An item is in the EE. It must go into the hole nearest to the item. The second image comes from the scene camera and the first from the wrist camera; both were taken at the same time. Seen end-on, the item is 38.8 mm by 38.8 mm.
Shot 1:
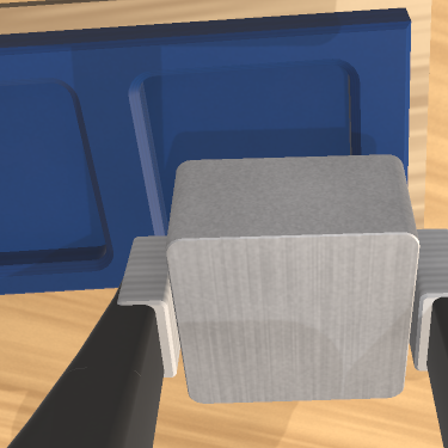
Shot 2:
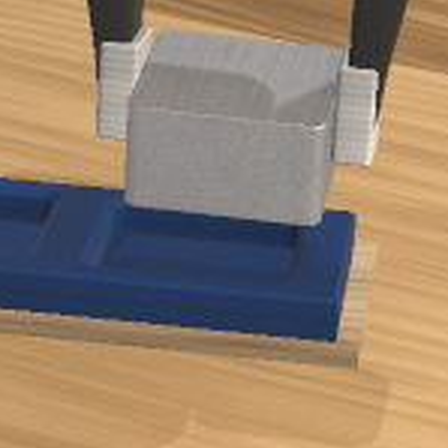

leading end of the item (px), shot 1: (291, 244)
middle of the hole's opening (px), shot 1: (252, 170)
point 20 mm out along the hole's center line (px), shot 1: (249, 222)
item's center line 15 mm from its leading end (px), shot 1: (293, 300)
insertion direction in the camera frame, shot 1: [-0.02, -0.58, 0.81]
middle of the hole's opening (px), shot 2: (198, 238)
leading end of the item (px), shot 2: (234, 173)
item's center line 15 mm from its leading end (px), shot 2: (238, 105)
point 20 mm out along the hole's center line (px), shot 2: (204, 146)
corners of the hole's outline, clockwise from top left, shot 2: (116, 198), (302, 216), (285, 282), (87, 262)
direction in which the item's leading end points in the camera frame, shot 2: [-0.06, 0.89, 0.44]
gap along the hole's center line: 17.1 mm
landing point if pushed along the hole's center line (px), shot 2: (229, 253)
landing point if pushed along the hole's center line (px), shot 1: (290, 199)
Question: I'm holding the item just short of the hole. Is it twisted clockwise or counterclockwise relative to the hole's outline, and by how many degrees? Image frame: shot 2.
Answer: Clockwise, 2 degrees.
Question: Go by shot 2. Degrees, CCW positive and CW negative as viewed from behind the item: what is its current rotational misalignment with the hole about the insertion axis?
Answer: -2°
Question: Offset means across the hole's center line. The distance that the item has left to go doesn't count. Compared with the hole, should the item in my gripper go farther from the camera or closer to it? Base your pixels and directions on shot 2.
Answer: It should go farther from the camera.
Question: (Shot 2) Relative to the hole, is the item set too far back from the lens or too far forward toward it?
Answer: Too far forward toward the lens, 7.6 mm.
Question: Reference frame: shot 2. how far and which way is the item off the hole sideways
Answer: 6.5 mm right
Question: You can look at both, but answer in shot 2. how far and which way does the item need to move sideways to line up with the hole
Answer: 6.5 mm left
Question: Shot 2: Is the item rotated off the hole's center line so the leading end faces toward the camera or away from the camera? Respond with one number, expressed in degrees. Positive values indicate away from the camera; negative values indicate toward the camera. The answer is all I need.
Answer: 7
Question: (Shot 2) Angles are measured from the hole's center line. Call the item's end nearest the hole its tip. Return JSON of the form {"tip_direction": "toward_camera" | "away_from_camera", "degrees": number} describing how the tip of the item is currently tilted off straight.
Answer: {"tip_direction": "away_from_camera", "degrees": 7}
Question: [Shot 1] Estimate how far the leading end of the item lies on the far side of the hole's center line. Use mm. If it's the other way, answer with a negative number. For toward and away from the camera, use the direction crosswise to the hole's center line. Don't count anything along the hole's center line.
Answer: 6.3
